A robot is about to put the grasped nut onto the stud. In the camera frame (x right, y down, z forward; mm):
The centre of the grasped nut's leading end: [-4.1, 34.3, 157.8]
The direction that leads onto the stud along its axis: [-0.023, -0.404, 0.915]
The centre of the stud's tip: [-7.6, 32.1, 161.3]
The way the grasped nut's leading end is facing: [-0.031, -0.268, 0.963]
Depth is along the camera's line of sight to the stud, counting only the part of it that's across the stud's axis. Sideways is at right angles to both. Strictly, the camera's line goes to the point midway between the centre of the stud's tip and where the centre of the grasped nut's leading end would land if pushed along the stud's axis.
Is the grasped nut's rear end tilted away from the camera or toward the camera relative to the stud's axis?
toward

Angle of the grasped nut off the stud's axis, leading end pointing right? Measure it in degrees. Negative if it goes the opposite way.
0

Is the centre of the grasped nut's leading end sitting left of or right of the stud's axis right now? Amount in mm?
right, 3.4 mm
